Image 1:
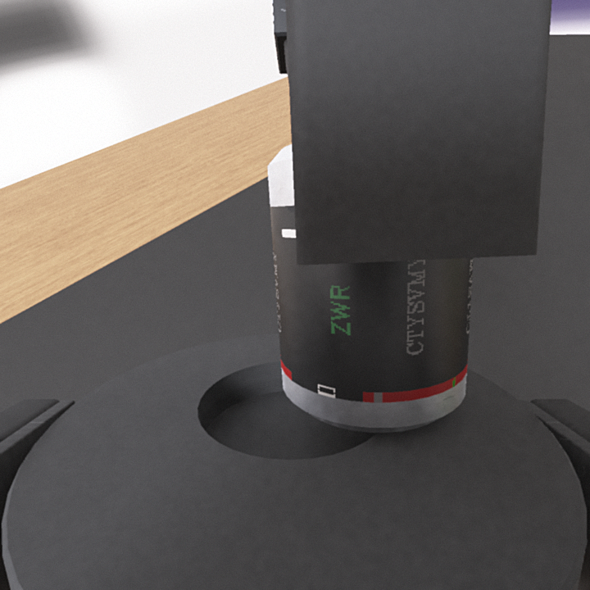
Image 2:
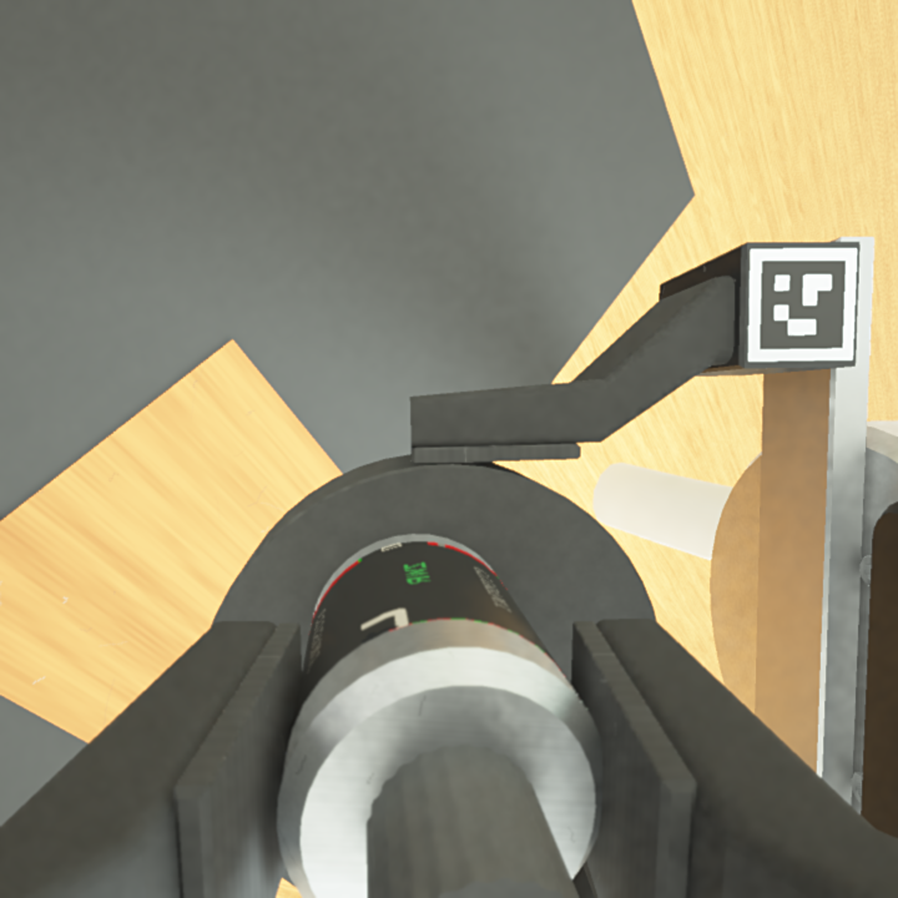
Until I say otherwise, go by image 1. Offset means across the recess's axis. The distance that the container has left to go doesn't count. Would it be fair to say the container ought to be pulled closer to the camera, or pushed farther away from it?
pulled
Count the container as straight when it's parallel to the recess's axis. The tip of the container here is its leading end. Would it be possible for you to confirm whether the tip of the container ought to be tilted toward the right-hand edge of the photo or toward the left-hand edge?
It ought to be tilted toward the left-hand edge.
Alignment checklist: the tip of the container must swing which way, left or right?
left
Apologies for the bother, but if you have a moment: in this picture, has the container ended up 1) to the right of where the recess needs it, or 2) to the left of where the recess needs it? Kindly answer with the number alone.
1
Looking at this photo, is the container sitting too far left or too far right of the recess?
It's sitting too far right.
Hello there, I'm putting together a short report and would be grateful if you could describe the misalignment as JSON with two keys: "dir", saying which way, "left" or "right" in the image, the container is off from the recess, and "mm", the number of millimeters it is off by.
{"dir": "right", "mm": 12.0}
